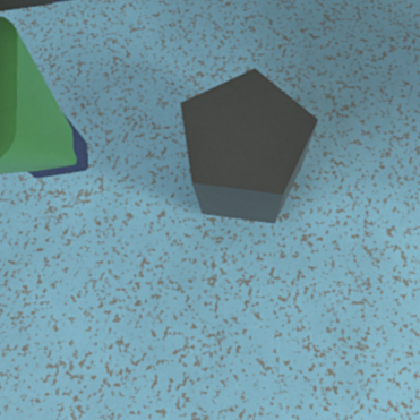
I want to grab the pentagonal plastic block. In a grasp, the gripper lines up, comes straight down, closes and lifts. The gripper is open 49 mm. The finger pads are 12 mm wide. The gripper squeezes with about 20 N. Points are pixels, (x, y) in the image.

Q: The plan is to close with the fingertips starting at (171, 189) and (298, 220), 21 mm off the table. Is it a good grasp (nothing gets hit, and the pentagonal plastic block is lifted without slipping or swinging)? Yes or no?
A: Yes
